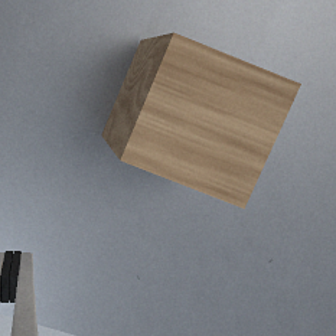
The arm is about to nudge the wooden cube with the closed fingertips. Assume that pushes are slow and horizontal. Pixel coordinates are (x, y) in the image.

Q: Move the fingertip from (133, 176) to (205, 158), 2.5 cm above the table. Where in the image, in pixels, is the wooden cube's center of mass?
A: (185, 113)

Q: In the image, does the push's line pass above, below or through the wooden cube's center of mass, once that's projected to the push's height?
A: Below it

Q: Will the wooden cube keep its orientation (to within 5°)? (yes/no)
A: no
